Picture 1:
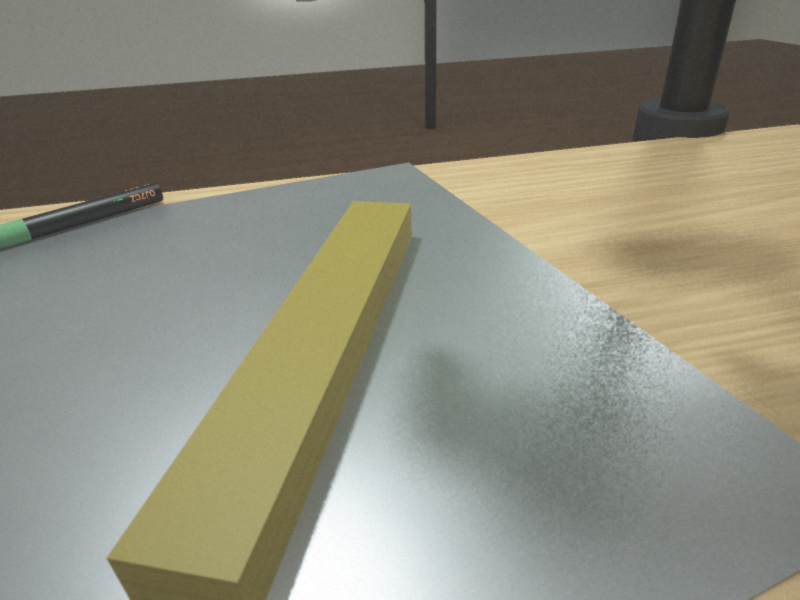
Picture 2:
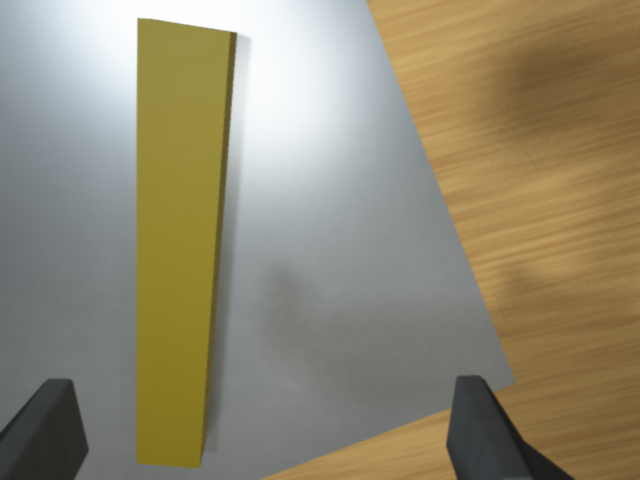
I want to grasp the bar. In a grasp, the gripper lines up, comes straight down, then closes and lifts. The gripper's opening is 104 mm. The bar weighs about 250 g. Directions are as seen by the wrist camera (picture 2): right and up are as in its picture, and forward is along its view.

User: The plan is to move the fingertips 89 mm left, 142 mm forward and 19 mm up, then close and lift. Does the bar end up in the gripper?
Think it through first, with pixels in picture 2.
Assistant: Open fingertips: (48, 291) and (230, 291)
Their height above the table: 15 mm
Way in: clear.
The fingers overlap it by 10 mm from their tips.
Width at the pads: 43 mm
Once gripped, the pads press on it head-on.
Weight: about 250 g
Center of mass: (179, 278), 8 mm horizontally from the middle of where it's gripped
The pads can hold that.
Answer: Yes
